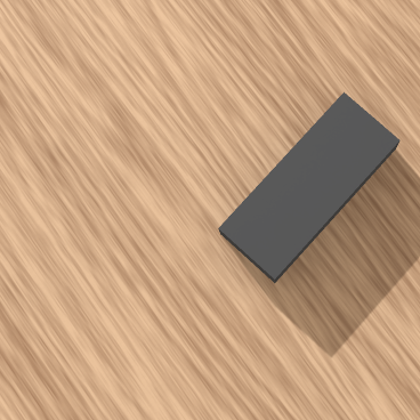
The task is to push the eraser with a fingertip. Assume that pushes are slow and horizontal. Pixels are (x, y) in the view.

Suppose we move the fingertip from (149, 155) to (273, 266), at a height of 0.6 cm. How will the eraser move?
It slides, and turns counterclockwise by about 40° (seen from above).
